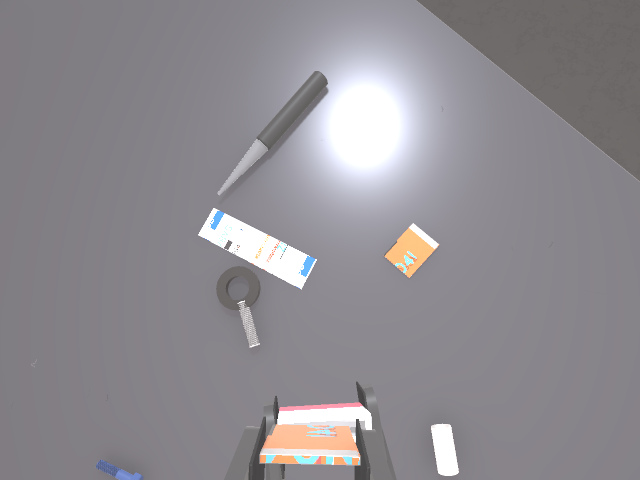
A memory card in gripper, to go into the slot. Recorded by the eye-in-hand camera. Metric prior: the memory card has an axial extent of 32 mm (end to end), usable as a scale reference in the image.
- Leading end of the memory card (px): (310, 428)
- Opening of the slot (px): (325, 431)
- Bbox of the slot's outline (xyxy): [284, 421, 366, 441]
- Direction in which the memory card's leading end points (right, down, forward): [-0.02, 0.24, 0.97]

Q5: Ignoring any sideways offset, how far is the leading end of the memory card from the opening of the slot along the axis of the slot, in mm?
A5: Can't tell exactly from nearly end-on: roughly 0 to 9 mm. A look from the side would settle it.
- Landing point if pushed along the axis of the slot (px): (310, 428)
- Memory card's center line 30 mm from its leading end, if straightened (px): (316, 457)

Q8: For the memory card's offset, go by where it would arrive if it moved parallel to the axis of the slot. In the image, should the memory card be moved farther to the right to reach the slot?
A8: Yes

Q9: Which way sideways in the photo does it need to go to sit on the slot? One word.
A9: right

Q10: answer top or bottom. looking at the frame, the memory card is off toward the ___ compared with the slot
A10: top

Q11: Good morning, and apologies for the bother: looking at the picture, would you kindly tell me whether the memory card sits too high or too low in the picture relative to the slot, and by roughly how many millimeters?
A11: Too high, by 0.9 mm

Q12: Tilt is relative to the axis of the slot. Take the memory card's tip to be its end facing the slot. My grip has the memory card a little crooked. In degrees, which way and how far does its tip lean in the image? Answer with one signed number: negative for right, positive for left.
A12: -2.9°

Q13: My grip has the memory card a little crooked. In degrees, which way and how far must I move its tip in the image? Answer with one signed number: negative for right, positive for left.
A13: 2.9°

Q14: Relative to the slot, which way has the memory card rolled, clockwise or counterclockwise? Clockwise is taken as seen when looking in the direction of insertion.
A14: Clockwise

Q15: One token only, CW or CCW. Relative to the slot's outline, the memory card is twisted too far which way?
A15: CW
